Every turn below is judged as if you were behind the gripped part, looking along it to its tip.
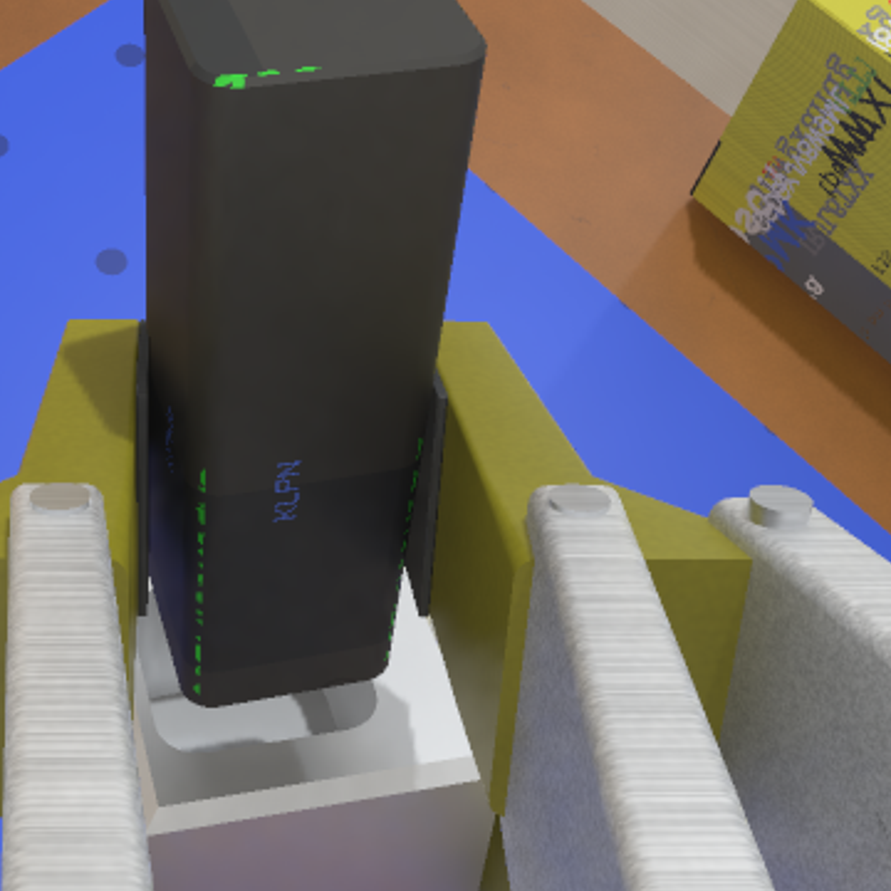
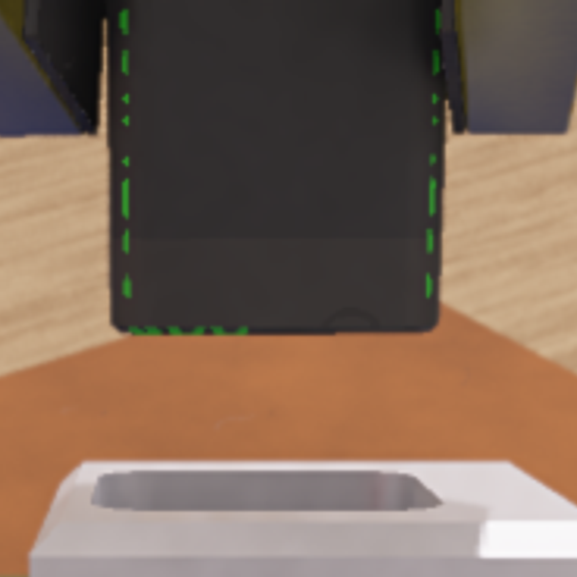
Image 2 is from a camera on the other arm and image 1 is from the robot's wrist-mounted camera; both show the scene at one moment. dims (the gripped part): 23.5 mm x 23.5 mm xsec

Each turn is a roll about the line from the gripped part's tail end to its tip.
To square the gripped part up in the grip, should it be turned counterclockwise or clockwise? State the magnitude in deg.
clockwise, 12°

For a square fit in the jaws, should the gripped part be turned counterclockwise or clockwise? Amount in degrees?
clockwise, 12°
